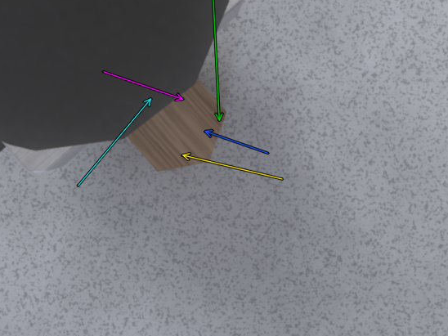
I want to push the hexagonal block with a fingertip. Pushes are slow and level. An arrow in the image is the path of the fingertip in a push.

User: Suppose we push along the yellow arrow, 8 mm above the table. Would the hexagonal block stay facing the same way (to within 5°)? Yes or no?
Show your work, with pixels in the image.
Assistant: The push goes from (282, 179) to (182, 155).
In the image, it goes mostly left.
The center of mass is at (174, 122).
The push's line passes below the center of mass.
Pushing left, below the center of mass, turns it clockwise.
Answer: No
